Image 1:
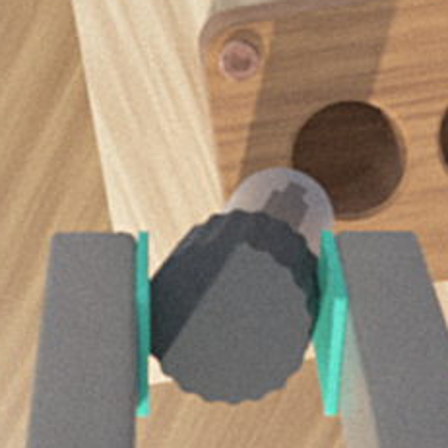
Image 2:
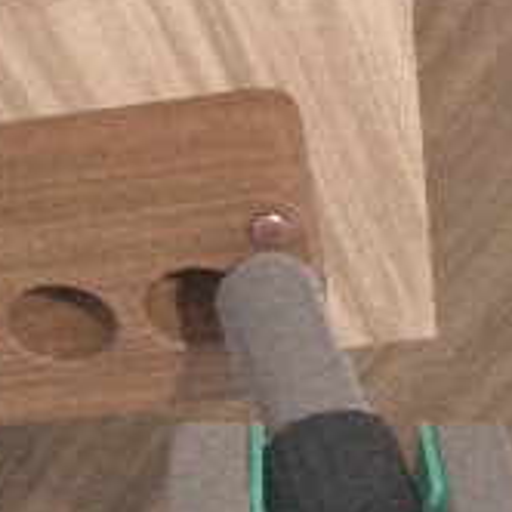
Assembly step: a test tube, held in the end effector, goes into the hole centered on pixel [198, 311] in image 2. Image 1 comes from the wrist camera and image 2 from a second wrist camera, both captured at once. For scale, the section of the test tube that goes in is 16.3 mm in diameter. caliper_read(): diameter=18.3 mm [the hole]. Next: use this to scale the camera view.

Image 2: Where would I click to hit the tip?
[264, 288]

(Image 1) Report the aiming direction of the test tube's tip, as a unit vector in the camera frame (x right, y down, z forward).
[0.20, -0.21, 0.96]

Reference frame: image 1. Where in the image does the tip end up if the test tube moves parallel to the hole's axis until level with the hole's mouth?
[279, 212]

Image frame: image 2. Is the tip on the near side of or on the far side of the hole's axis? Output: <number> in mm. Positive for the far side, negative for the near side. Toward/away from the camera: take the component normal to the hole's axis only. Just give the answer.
-9

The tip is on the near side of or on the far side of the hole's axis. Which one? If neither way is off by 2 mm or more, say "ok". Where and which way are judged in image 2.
Near side

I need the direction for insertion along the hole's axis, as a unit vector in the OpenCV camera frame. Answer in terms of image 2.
[-0.03, -0.75, 0.67]

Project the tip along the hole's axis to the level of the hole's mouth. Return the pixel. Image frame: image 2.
[264, 273]

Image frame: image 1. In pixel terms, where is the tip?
[281, 217]

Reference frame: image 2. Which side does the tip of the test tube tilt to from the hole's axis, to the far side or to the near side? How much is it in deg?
Far side, 1 deg

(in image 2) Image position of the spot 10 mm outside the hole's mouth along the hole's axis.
[196, 355]

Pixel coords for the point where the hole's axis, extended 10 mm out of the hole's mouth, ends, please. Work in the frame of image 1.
[360, 172]

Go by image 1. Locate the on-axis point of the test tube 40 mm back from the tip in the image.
[238, 297]

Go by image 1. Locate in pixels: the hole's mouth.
[350, 159]

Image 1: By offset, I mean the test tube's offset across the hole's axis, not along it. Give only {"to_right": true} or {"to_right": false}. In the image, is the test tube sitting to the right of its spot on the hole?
{"to_right": false}

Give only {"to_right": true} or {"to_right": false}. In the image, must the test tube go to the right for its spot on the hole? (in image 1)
{"to_right": true}
